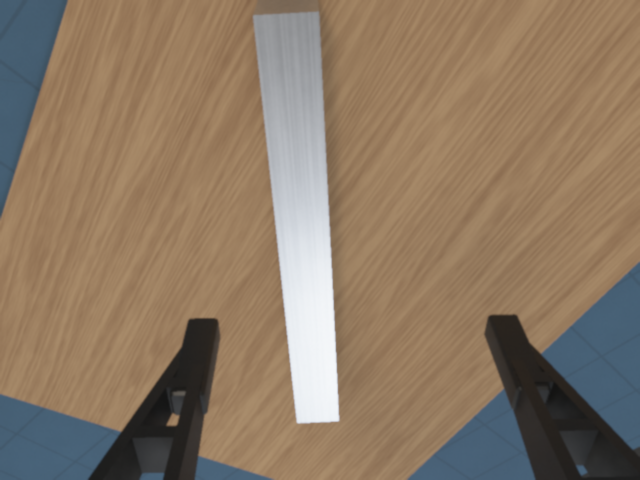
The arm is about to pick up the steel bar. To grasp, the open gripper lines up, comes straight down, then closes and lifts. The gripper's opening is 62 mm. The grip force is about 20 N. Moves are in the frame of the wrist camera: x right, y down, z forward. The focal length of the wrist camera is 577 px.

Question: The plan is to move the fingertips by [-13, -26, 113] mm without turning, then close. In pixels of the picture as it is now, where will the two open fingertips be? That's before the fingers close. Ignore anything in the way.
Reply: [235, 226] and [380, 224]

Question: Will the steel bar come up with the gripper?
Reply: Yes.
